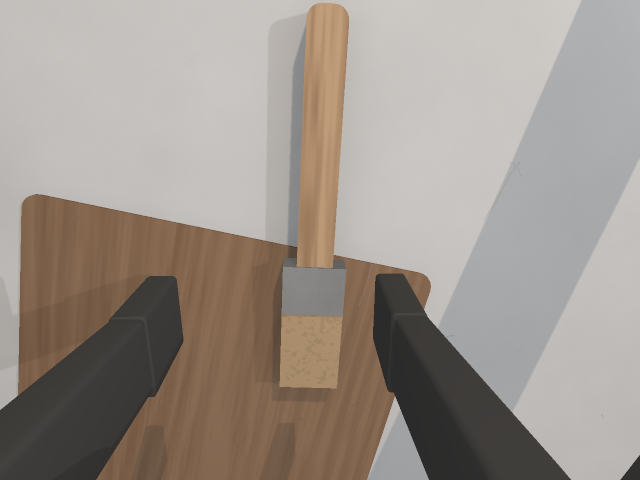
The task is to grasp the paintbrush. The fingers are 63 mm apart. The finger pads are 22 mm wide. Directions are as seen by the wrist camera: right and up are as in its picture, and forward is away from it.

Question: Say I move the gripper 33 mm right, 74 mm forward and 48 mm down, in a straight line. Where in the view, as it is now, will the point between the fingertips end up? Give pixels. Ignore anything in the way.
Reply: [359, 379]

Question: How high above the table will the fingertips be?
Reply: 29 mm

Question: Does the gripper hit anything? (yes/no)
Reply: no
